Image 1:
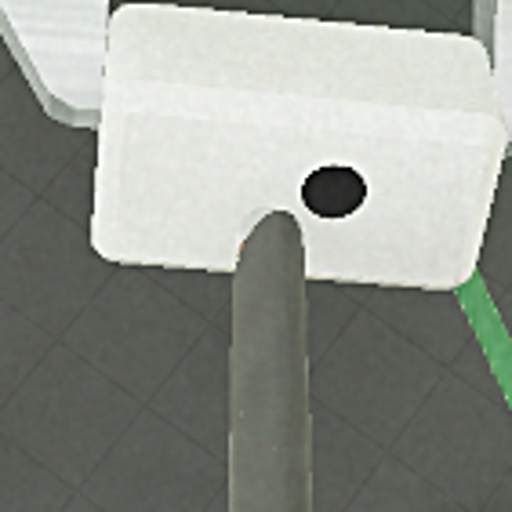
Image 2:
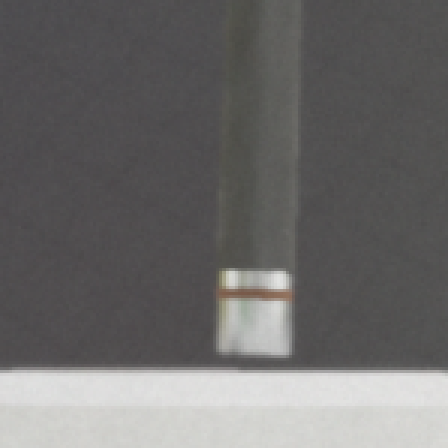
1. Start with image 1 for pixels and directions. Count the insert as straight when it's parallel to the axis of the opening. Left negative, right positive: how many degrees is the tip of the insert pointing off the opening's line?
2°
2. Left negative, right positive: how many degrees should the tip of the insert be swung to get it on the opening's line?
-2°
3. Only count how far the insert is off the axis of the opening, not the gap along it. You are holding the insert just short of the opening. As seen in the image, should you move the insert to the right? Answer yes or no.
Yes
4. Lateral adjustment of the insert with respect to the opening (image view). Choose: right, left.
Right
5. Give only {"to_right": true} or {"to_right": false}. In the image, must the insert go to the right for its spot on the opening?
{"to_right": true}
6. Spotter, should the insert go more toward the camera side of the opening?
Yes
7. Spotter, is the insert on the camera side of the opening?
No
